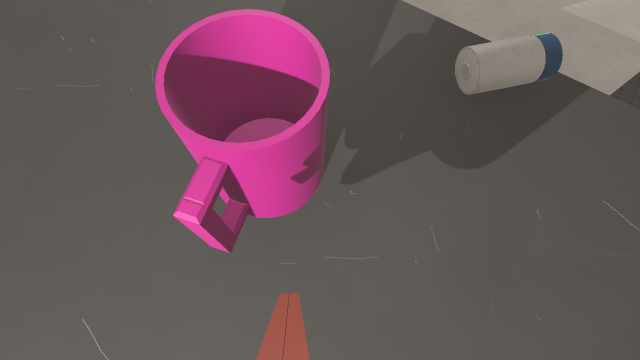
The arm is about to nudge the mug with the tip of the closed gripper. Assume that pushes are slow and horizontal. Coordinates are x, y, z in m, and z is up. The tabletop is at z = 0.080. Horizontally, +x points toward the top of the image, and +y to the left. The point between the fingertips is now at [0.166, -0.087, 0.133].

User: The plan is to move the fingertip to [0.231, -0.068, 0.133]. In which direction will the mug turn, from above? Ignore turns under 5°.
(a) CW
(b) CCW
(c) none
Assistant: c

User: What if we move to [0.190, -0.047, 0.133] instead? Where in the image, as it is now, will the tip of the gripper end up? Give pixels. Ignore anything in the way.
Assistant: [207, 242]

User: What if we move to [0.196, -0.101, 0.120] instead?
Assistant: [321, 236]

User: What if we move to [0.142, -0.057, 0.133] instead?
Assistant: [217, 357]

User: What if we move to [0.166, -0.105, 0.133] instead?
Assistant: [331, 296]
